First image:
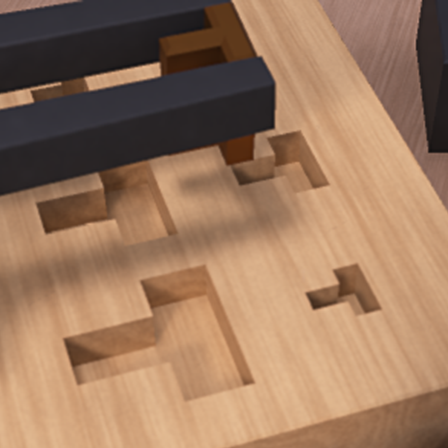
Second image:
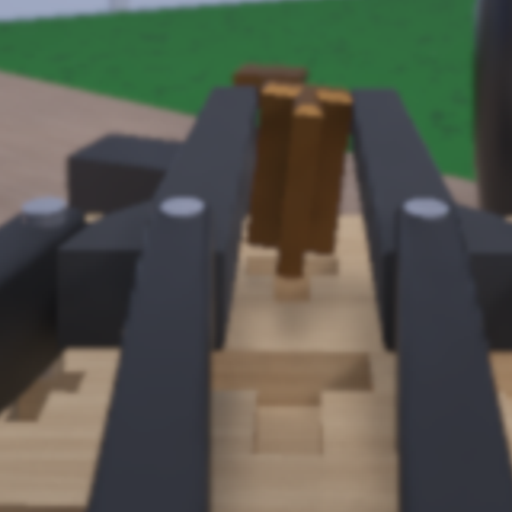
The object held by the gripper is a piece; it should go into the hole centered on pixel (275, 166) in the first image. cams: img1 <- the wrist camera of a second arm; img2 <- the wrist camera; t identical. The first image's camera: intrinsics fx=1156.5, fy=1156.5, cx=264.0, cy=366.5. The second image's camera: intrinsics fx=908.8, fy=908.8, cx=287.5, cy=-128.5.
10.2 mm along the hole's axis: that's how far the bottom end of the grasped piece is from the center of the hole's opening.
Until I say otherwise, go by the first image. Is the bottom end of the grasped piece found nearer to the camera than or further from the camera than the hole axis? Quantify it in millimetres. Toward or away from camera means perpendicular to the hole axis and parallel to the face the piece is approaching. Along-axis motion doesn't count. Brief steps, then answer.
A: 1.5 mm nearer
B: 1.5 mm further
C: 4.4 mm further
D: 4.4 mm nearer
The first image: tip at [203, 143], hole at [275, 166]
The second image: tip at [289, 260], hole at [292, 278]
Let g be the gap along the axis, d the offset away from the first image's camera, and s the offset to the right in the first image
s ≈ -14.7 mm
In the first image it looks 4.1 mm out along the axis: 0.74 g + 0.68 d + 0.03 s = 4.1
In the second image it looks -0.5 mm across the axis (right is positive): -0.95 d + 0.32 s = -0.5
Solving: g = 10.2 mm, d = -4.4 mm
Final answer: D

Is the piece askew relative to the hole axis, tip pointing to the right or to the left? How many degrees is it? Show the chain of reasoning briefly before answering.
Tip at [203, 143]
20 mm back along its center line: [204, 69]
If it were straight, that would be at [200, 61]
The difference has a component of 3.9 px to the right
At about 5.38 px/mm, that's 3.9 / 5.38 = 0.7 mm
Its back end leans asin(0.7 / 20) = 2° that way, so its tip points to the left
Final answer: 2° left

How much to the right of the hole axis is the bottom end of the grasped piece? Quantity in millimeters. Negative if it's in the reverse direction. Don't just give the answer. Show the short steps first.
Tip at [203, 143], hole at [275, 166]
Gap along the axis ≈ 10.2 mm
Pushed straight in, it lands at [204, 180]
Its miss has a component of 70.3 px to the left
Scale that way ≈ 4.79 px/mm
Offset = 70.3 / 4.79 = 14.7 mm
Final answer: -14.7

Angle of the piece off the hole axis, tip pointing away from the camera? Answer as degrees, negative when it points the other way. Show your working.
If it were straight, the piece would be seen about 49° from end-on
It's seen about 42° from end-on
Its back end leans 49 - 42 = 7° nearer to the camera, so its tip points further from the camera
Final answer: +7
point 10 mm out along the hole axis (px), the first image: [276, 129]
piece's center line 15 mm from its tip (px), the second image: [299, 173]
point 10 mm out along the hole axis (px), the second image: [292, 225]
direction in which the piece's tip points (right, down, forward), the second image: [-0.11, 0.99, 0.02]
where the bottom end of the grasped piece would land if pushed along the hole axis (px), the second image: [289, 320]
